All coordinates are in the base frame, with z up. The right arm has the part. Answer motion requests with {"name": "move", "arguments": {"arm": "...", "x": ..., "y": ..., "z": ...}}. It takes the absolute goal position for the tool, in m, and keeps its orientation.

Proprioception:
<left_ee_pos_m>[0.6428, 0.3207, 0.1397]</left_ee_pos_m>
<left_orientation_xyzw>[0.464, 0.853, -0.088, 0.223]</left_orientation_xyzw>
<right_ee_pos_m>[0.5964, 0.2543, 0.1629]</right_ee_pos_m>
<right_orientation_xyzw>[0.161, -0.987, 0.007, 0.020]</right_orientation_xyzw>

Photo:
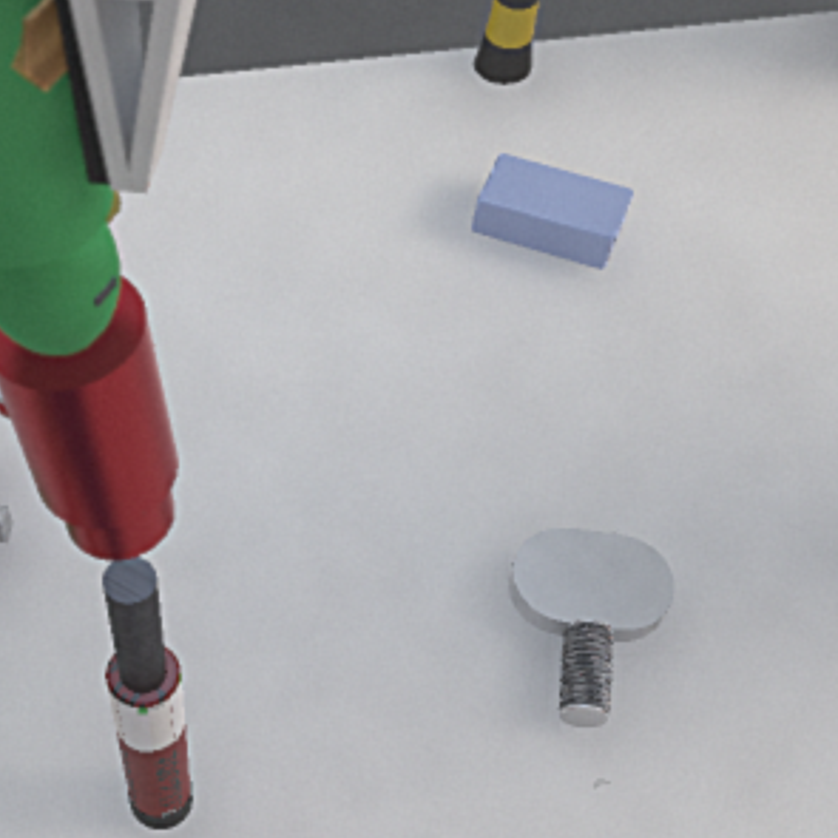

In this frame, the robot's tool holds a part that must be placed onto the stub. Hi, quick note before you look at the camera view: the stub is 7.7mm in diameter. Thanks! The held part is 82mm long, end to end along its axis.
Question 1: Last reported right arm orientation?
[0.161, -0.987, 0.007, 0.020]

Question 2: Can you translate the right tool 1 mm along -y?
{"name": "move", "arguments": {"arm": "right", "x": 0.5964, "y": 0.2533, "z": 0.1629}}
